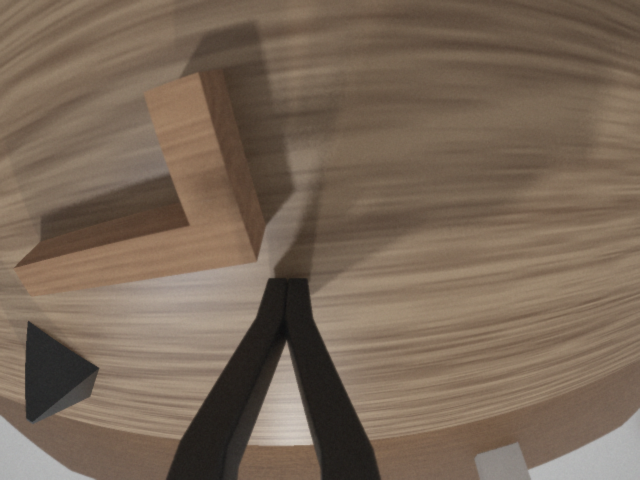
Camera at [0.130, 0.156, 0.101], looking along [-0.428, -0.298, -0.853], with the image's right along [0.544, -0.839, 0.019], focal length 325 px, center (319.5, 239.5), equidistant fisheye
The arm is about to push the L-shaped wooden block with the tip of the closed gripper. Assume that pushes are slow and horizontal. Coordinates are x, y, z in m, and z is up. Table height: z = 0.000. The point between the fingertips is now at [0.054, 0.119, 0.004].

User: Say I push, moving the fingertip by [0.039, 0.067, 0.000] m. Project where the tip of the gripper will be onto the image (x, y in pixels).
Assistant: [169, 119]

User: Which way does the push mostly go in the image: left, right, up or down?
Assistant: up

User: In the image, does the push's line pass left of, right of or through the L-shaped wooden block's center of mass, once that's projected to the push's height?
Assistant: Right of it

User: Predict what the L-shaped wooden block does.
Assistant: It slides, and turns counterclockwise by about 40° (seen from above).
